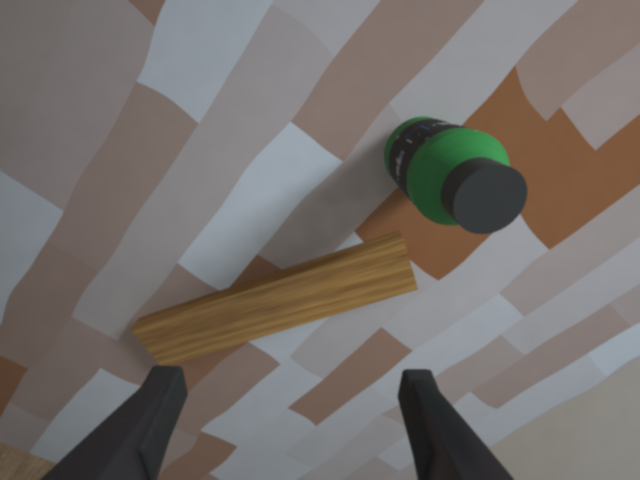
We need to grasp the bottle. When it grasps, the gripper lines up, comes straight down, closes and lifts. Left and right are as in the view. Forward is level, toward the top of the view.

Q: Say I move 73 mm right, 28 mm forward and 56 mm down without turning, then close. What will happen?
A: It slips out as the fingers close.
